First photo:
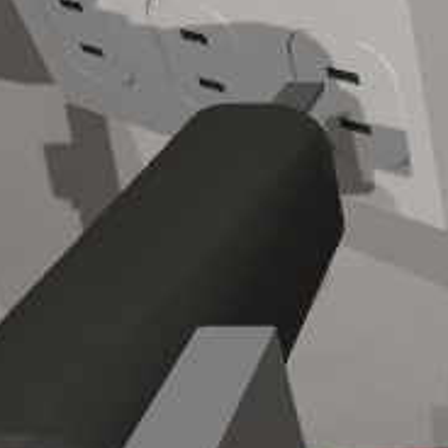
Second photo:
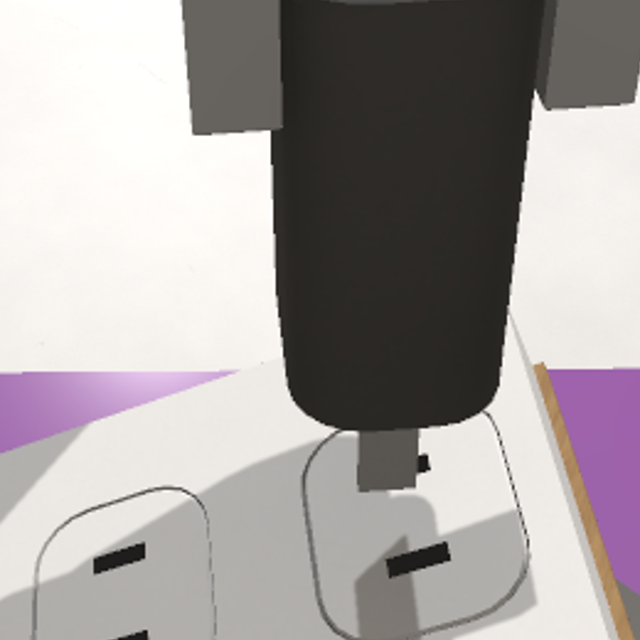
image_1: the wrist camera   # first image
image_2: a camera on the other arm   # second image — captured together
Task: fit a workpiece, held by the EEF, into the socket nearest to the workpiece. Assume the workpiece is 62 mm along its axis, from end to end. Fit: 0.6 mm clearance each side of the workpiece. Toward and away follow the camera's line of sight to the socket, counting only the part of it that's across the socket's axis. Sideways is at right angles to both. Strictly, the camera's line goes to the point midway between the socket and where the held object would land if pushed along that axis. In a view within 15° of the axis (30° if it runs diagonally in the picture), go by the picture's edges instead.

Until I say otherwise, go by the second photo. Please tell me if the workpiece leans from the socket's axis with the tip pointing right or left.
Left
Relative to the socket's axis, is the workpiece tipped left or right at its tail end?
Right
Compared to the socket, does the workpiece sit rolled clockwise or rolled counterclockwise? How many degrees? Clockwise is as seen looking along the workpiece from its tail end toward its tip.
0°
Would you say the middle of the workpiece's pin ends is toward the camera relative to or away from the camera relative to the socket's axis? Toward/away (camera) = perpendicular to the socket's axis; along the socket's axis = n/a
Away
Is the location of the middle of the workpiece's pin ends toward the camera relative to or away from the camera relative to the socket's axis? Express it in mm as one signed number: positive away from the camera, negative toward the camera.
4.0
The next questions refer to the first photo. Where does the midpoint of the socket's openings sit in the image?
(349, 101)
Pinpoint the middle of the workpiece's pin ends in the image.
(312, 114)
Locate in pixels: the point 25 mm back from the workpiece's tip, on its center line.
(242, 222)
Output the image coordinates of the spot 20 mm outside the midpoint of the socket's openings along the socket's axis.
(270, 177)
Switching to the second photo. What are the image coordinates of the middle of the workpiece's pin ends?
(378, 446)
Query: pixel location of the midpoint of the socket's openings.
(408, 514)
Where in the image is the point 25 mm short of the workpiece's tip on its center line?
(384, 275)
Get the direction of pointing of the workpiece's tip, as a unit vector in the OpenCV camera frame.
[0.06, 0.75, 0.66]
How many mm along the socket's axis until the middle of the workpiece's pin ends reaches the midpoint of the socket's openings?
8.7 mm
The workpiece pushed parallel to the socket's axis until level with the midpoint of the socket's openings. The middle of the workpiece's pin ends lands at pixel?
(401, 486)
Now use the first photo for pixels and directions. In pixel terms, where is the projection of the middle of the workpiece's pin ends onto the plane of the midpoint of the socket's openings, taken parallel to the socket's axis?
(344, 85)
